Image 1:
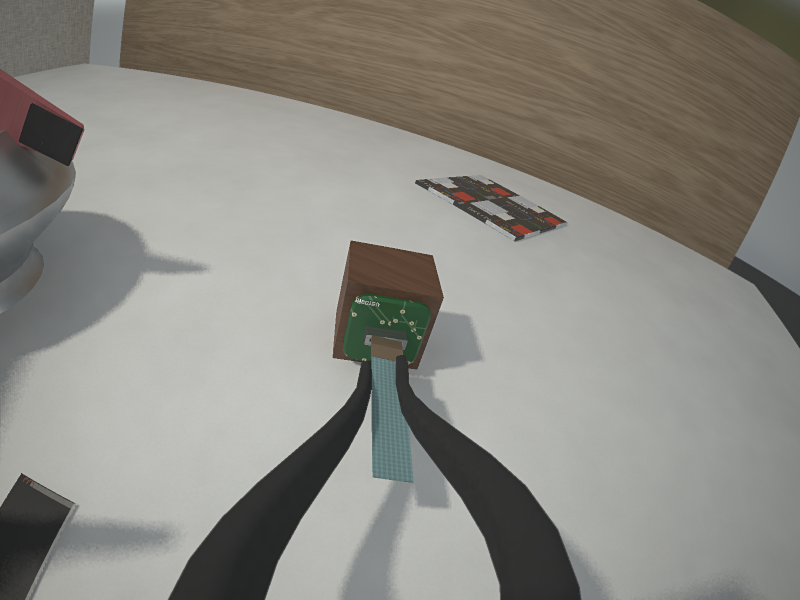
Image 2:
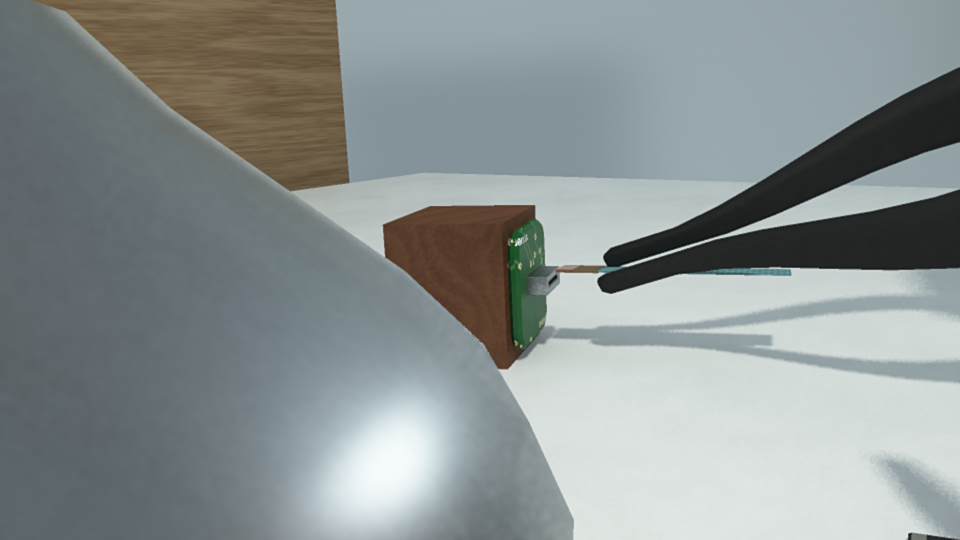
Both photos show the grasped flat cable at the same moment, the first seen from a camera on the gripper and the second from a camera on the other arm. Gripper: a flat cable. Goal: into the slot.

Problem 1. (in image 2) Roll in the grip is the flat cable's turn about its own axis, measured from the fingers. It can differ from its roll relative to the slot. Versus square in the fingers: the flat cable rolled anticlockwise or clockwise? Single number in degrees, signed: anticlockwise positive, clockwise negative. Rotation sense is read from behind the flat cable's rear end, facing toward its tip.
-29
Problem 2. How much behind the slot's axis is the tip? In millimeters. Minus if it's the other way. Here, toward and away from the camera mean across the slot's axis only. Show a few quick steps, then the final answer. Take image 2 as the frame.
Image 2: tip at (560, 268), slot at (553, 280)
Image 1: tip at (386, 339), slot at (385, 342)
Let g be the gap along the axis, d the offset away from image 2's camera, and s the offset downward in image 2
s ≈ -2.8 mm
In image 2 it looks 1.5 mm out along the axis: 0.98 g + 0.22 d = 1.5
In image 1 it looks 0.3 mm across the axis (right is positive): 0.89 d - 0.46 s = 0.3
Solving: g = 1.8 mm, d = -1.1 mm
Final answer: -1.1
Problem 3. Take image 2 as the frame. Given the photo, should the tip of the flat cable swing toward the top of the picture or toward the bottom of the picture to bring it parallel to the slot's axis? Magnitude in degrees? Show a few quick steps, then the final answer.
Tip at (560, 268)
50 mm back along its center line: (780, 272)
If it were straight, that would be at (780, 270)
The difference has a component of 1.6 px toward the bottom of the picture
At about 4.48 px/mm, that's 1.6 / 4.48 = 0.4 mm
Its rear end leans asin(0.4 / 50) = 0° that way
Final answer: 0°
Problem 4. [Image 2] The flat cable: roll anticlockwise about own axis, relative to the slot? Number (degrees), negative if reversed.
-6
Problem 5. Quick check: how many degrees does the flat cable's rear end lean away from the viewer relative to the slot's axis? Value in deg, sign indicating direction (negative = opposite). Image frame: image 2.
-1
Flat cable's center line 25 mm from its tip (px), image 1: (389, 396)
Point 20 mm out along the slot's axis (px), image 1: (388, 386)
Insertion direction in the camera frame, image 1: [-0.06, -0.58, 0.81]
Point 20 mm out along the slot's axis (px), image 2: (637, 281)
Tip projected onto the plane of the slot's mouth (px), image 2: (552, 268)
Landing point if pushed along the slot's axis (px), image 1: (386, 335)
